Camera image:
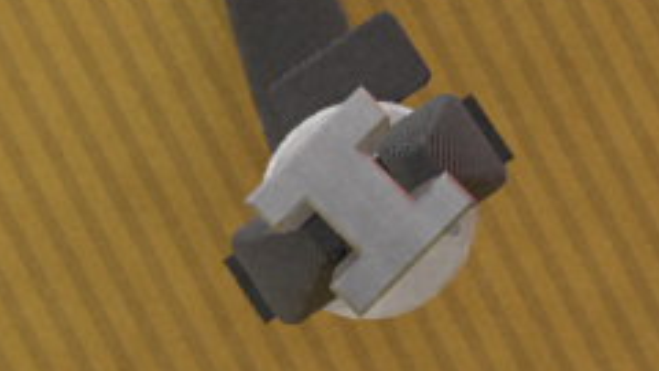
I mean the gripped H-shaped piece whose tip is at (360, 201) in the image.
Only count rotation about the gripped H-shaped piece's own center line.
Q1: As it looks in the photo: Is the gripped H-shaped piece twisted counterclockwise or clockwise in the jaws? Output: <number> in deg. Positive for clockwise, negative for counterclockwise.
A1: -11
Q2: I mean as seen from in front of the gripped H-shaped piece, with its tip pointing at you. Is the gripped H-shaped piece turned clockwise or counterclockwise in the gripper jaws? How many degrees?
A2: 11 degrees counterclockwise
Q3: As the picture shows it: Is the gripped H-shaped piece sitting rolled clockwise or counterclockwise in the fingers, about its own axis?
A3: Counterclockwise
